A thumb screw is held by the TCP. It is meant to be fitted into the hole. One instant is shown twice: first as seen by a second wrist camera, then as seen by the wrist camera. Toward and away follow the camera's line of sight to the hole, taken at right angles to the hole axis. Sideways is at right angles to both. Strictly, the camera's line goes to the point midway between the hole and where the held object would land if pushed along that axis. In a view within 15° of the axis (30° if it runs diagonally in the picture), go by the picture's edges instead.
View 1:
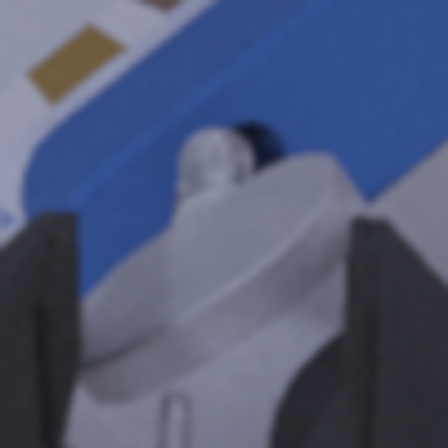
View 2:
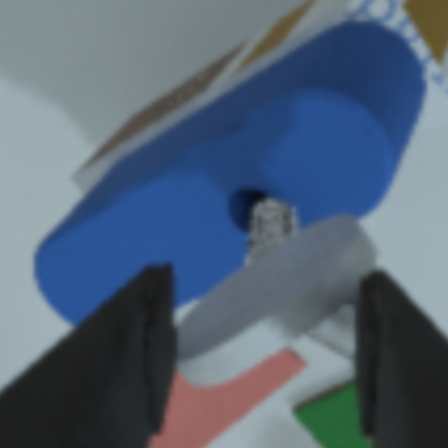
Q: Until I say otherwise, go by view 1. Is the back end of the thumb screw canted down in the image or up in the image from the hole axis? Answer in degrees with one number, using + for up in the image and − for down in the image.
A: -10
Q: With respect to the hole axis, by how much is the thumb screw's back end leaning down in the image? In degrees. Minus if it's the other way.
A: 10
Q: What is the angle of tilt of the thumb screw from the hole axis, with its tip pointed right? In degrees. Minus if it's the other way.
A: 15
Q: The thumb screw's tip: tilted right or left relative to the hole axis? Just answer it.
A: right
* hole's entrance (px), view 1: (249, 161)
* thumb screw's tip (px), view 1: (217, 160)
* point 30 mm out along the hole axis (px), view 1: (334, 223)
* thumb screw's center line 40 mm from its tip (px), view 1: (204, 331)
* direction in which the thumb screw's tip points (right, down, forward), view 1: [-0.01, -0.43, 0.90]
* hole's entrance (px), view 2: (253, 211)
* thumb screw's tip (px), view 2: (274, 221)
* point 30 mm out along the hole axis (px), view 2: (187, 316)
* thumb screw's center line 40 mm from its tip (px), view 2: (268, 336)
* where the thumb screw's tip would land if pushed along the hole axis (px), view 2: (277, 218)
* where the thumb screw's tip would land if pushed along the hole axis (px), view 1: (214, 158)
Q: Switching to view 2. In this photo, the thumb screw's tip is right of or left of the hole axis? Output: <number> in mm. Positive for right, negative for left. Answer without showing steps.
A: 3.8
